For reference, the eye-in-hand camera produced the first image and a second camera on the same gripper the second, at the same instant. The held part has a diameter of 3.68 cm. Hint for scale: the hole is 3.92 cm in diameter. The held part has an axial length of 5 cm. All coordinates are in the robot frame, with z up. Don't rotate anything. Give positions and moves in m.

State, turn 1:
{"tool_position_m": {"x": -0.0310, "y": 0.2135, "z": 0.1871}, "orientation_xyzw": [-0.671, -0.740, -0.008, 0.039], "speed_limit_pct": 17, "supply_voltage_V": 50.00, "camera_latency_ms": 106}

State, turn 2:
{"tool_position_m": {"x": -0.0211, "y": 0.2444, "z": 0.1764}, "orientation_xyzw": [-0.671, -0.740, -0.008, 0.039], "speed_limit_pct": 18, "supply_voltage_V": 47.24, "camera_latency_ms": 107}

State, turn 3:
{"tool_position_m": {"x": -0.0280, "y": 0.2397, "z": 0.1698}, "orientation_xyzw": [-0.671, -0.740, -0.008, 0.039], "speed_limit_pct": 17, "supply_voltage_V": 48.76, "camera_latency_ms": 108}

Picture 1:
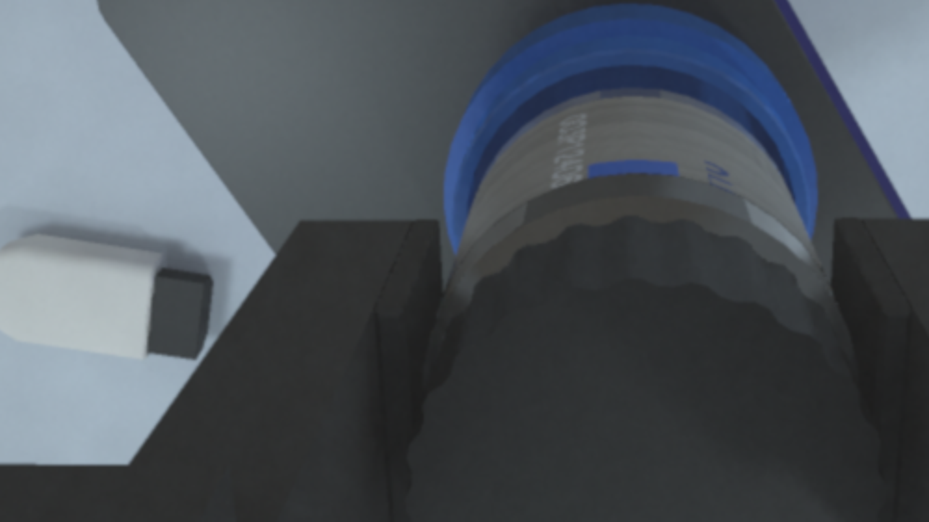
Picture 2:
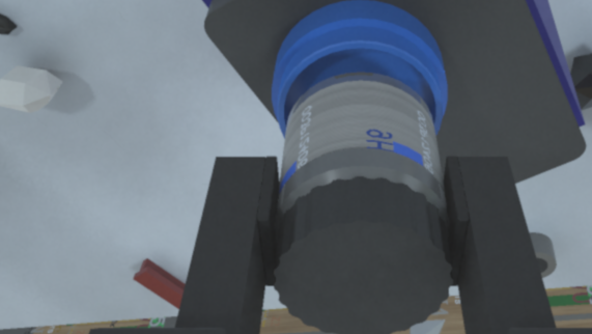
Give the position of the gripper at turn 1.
{"x": -0.0310, "y": 0.2135, "z": 0.1871}

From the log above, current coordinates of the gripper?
{"x": -0.0280, "y": 0.2397, "z": 0.1698}

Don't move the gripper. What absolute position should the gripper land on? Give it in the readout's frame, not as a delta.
{"x": -0.0280, "y": 0.2397, "z": 0.1698}
